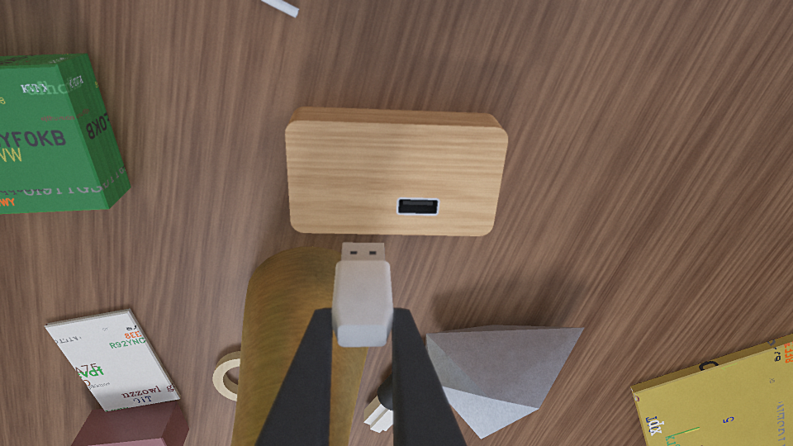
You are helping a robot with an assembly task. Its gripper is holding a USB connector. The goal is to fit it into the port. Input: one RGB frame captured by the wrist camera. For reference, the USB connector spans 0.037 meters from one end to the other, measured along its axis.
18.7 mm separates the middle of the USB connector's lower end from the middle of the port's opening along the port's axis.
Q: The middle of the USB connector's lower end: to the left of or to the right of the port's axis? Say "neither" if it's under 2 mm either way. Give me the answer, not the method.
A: Left
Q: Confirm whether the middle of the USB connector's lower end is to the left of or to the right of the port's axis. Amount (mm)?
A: Left, 17.9 mm
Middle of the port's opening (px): (418, 206)
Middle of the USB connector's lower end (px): (363, 248)
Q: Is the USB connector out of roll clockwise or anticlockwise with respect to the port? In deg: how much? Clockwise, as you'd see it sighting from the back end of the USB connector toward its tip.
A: Anticlockwise, 1°
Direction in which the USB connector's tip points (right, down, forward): [-0.06, -0.48, 0.87]
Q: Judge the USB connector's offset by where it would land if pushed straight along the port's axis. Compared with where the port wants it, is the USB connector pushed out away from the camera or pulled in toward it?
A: Pushed out
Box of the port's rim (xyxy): [397, 198, 438, 214]
